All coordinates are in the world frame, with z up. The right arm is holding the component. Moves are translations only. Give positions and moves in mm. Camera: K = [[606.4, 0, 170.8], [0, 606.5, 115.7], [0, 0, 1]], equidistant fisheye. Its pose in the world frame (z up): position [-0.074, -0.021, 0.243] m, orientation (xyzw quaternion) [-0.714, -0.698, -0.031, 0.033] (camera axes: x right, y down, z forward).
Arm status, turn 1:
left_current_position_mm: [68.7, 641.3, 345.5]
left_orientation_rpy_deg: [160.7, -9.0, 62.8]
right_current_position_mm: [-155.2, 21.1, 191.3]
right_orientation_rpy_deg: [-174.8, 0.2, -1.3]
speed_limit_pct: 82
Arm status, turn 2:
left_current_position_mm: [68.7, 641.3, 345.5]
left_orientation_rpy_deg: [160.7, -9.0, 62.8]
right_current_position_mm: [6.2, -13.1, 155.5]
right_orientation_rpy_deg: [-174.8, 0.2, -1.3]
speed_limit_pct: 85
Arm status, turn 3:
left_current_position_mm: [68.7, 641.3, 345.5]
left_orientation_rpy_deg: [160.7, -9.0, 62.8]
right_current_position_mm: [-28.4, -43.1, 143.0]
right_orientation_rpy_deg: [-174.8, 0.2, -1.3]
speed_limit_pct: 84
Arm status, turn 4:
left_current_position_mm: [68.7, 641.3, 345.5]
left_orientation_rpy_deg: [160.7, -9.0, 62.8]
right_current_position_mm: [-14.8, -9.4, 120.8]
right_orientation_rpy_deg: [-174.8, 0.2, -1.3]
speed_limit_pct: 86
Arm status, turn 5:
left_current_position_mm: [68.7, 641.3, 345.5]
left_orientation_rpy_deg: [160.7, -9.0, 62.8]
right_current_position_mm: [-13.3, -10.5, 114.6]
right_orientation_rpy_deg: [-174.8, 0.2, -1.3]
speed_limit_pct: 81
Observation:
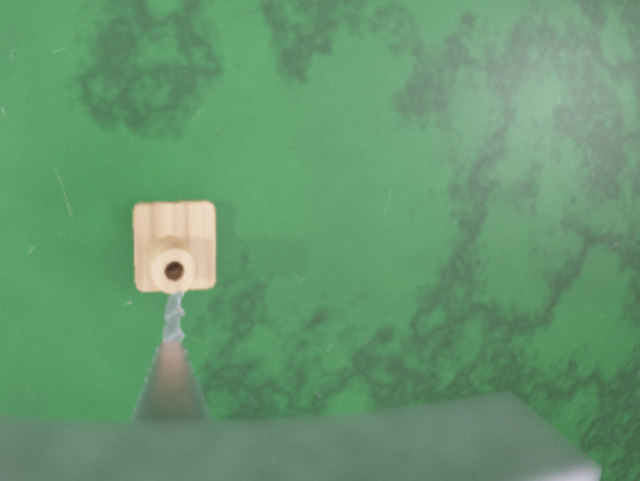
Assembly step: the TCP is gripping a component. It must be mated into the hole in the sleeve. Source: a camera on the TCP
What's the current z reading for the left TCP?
345.5

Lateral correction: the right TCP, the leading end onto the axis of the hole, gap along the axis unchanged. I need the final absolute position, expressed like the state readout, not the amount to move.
[-13.0, -7.7, 114.6]

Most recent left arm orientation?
[160.7, -9.0, 62.8]

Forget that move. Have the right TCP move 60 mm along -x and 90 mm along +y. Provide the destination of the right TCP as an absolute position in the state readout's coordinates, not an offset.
[-73.3, 79.5, 114.6]
